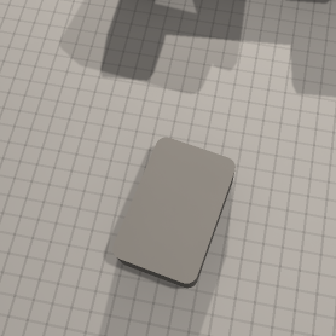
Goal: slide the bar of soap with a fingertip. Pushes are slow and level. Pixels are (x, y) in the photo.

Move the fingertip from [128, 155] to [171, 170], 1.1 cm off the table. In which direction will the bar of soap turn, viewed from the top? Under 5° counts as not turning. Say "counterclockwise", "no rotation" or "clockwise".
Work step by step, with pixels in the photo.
In the photo, it goes mostly right.
The center of mass is at [176, 211].
The push's line passes above the center of mass.
Pushing right, above the center of mass, turns it clockwise.
Answer: clockwise
